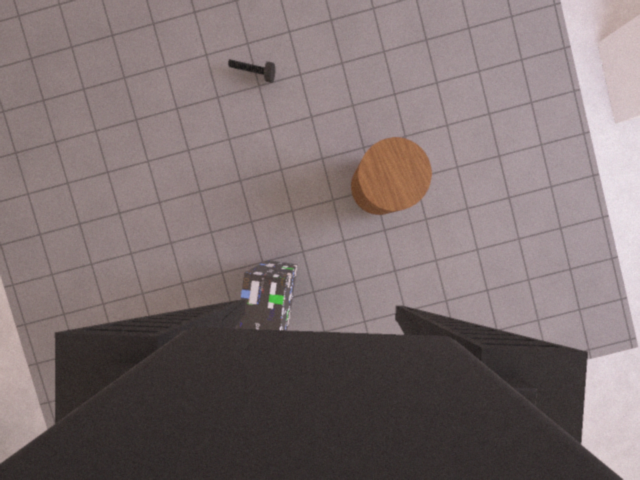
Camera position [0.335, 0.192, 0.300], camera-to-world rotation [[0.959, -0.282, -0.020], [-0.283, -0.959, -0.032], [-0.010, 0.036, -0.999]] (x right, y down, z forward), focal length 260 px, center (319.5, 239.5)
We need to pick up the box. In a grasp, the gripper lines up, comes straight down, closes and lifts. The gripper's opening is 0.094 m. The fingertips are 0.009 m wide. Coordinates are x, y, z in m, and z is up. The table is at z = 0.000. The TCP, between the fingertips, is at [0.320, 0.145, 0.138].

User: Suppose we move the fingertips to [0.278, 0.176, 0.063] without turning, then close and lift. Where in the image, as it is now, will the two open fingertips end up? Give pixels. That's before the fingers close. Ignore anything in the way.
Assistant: [217, 263] and [319, 267]

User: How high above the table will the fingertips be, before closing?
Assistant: 0.063 m

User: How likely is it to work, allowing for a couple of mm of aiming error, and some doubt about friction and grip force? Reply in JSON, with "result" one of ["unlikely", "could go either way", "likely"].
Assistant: {"result": "could go either way"}

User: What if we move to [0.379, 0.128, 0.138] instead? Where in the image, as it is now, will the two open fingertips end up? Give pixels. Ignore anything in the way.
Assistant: [344, 307] and [495, 312]

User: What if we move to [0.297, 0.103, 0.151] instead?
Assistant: [223, 393] and [384, 399]
